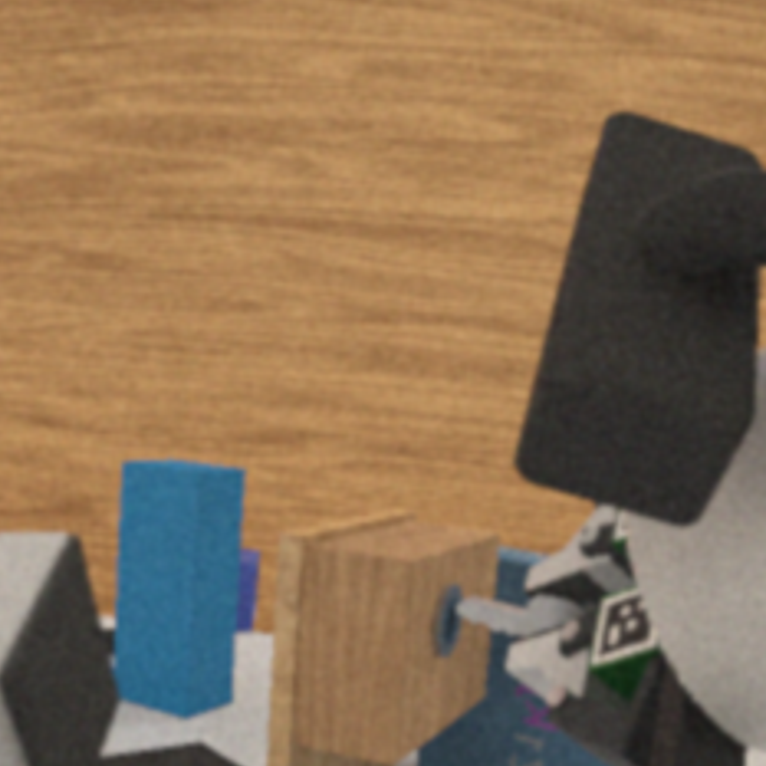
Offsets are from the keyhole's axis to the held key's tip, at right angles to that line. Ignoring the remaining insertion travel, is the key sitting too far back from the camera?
No.
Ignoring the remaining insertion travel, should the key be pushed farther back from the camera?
Yes.
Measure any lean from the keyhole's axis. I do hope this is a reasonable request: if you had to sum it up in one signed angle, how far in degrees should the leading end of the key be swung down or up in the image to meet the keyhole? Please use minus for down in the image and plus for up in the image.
-5°
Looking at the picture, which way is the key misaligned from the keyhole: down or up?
Up
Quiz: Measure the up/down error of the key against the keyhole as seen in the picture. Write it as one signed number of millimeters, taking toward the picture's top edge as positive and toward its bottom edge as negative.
+4 mm
